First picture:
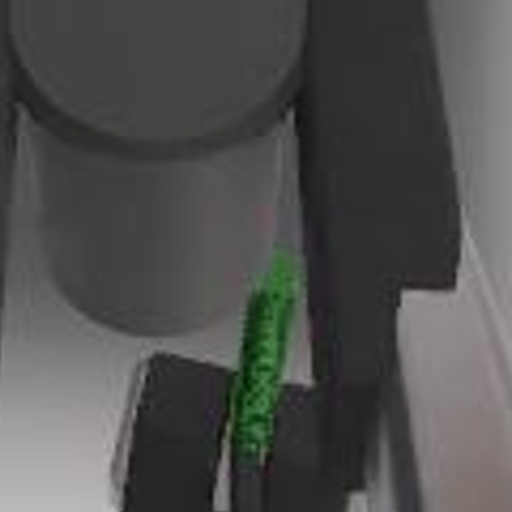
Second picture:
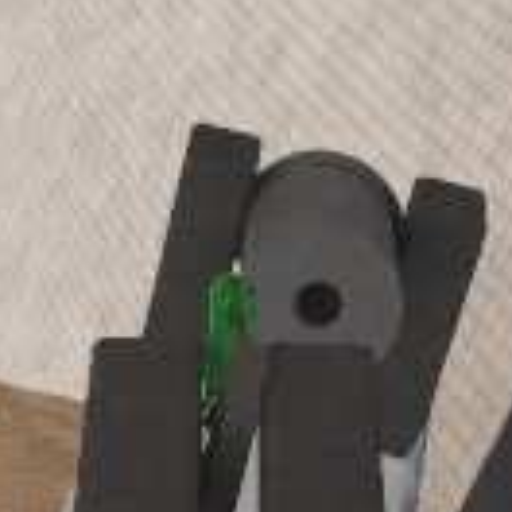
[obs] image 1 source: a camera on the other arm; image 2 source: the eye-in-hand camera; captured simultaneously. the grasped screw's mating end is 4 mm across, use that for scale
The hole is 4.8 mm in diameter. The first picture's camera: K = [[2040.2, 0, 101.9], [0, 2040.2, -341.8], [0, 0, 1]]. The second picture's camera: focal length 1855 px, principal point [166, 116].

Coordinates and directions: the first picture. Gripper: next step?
Move the grasped screw 9.3 mm left and 5.4 mm toward the camera. Then guide it straight in.
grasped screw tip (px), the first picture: [275, 274]
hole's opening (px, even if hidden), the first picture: [155, 225]
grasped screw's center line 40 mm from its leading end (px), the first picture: [243, 460]
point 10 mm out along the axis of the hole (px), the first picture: [155, 289]
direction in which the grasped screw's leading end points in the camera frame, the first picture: [0.01, -0.67, -0.75]
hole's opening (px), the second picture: [319, 305]
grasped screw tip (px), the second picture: [232, 291]
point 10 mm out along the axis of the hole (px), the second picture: [319, 338]
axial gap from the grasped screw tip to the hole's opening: 16.7 mm
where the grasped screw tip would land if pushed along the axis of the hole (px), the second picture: [239, 240]
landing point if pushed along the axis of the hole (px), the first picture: [286, 167]
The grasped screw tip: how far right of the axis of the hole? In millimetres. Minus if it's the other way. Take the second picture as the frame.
-8.6
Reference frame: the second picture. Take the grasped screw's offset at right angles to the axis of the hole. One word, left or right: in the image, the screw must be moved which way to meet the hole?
right
